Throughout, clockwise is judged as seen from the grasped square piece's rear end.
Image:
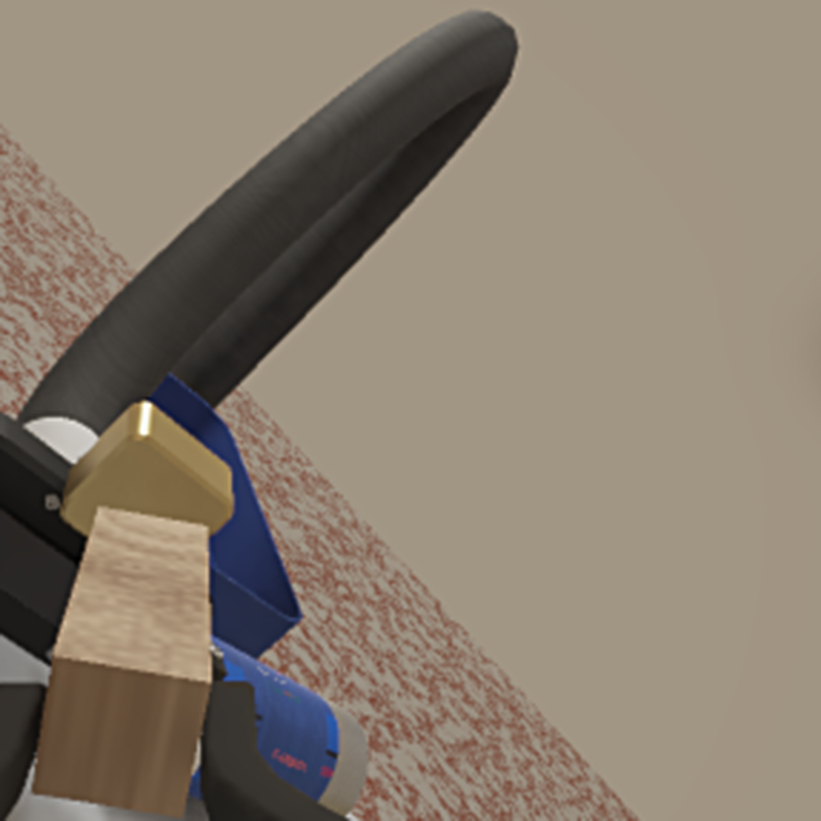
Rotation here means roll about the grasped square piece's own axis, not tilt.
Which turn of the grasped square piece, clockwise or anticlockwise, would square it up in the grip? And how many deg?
anticlockwise, 12°
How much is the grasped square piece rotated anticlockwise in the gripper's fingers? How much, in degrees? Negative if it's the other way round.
-12
